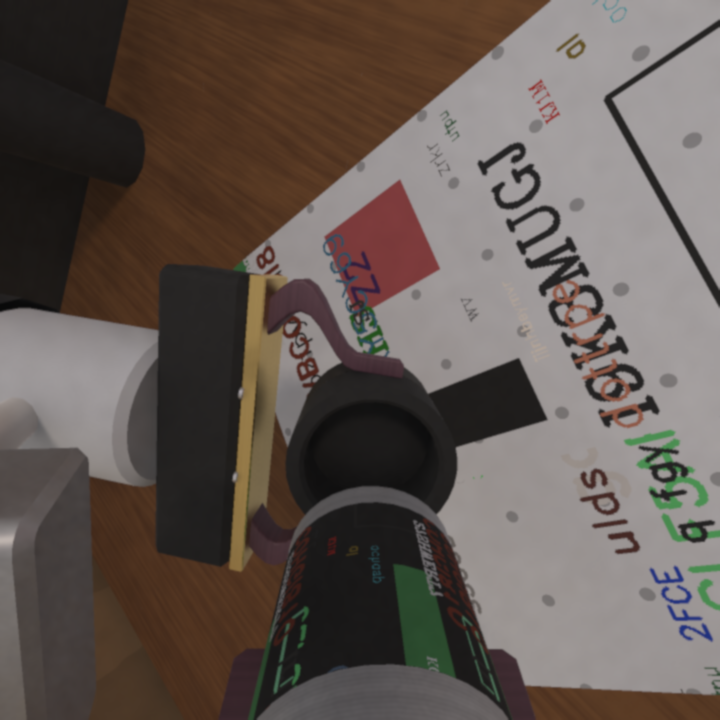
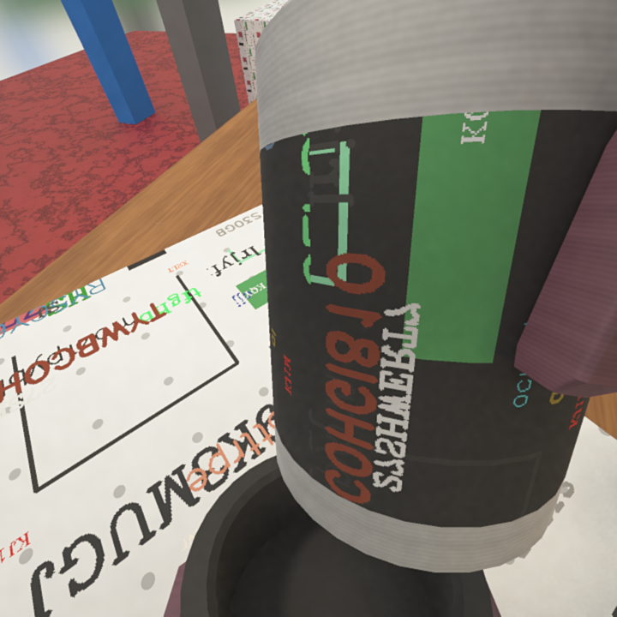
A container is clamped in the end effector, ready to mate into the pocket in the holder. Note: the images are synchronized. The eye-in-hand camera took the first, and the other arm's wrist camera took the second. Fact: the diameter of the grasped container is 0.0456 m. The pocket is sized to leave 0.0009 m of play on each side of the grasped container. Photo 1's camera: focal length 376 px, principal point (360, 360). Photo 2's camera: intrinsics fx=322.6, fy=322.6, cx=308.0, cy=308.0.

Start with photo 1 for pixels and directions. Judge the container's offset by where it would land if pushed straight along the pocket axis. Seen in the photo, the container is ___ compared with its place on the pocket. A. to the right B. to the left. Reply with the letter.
B
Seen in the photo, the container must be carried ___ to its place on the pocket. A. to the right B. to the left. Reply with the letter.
A
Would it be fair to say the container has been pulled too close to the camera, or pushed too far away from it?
pushed
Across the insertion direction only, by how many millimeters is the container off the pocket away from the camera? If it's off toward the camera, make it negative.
+12.1 mm
